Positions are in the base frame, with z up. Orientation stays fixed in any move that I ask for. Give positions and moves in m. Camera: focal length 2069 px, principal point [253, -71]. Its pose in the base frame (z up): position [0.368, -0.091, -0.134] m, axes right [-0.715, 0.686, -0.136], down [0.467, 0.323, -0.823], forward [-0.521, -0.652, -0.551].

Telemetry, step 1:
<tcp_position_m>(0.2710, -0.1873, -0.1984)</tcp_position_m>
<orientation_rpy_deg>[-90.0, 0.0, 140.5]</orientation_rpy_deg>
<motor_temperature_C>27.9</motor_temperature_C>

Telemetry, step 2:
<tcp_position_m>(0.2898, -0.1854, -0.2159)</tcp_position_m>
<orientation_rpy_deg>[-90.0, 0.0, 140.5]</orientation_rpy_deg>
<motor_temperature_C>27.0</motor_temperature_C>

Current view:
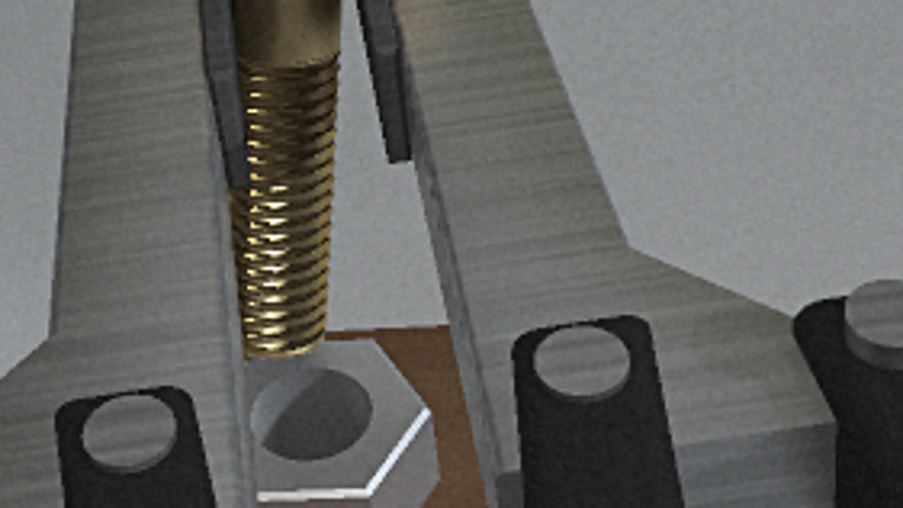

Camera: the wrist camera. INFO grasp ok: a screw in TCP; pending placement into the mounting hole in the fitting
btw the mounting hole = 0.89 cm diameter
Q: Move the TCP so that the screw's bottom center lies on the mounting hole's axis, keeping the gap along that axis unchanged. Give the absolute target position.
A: (0.2921, -0.1796, -0.2159)
